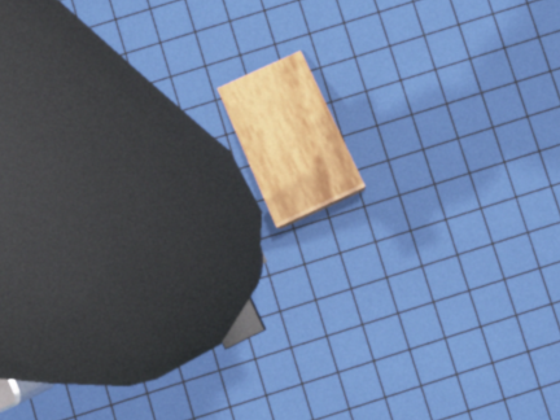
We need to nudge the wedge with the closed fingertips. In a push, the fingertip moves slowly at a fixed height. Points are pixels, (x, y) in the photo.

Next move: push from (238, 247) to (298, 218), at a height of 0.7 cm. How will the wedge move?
It slides, and turns counterclockwise by about 20° (seen from above).
